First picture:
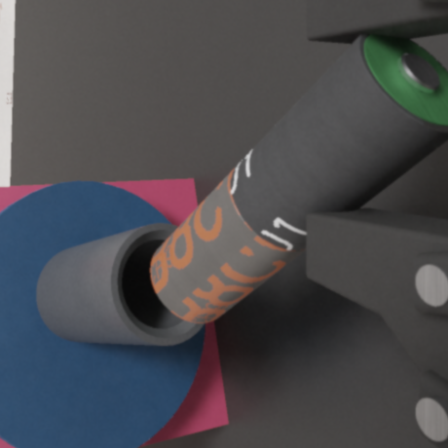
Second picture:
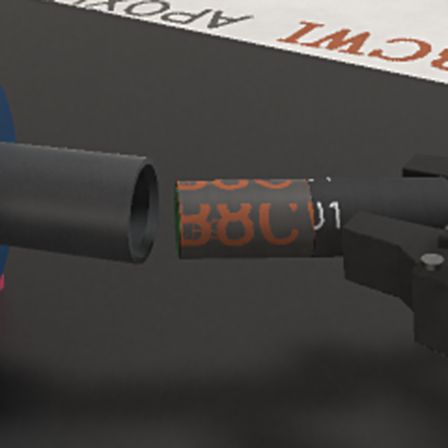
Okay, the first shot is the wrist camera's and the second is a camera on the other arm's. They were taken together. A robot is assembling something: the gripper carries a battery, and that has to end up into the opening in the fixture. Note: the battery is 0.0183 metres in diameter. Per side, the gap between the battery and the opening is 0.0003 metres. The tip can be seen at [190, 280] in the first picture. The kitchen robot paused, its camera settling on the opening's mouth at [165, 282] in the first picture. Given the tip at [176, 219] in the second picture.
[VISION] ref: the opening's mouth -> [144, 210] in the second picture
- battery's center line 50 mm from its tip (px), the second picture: [384, 216]
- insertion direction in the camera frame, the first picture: [-0.46, 0.26, 0.85]
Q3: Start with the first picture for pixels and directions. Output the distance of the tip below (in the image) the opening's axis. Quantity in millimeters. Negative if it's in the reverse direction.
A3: +0.2
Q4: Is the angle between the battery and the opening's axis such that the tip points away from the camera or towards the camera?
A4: towards
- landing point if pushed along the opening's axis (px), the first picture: [170, 282]
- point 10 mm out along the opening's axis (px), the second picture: [184, 215]
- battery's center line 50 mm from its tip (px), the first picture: [345, 139]
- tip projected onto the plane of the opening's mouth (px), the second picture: [144, 215]
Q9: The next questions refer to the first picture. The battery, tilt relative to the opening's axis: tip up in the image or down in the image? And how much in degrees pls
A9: down, 21 deg
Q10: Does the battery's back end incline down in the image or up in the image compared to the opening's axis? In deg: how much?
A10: up, 21 deg
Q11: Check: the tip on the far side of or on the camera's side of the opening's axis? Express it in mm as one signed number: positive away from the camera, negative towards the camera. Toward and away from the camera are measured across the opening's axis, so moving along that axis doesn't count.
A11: +1.3
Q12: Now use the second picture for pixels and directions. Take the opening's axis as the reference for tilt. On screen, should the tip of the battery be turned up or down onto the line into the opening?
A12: up
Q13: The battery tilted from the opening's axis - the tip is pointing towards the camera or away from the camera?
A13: towards
